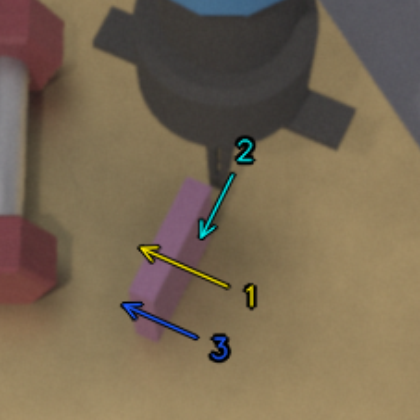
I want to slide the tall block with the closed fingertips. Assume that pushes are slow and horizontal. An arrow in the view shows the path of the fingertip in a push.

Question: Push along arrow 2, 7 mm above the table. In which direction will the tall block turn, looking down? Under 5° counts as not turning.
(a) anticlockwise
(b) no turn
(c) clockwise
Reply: b
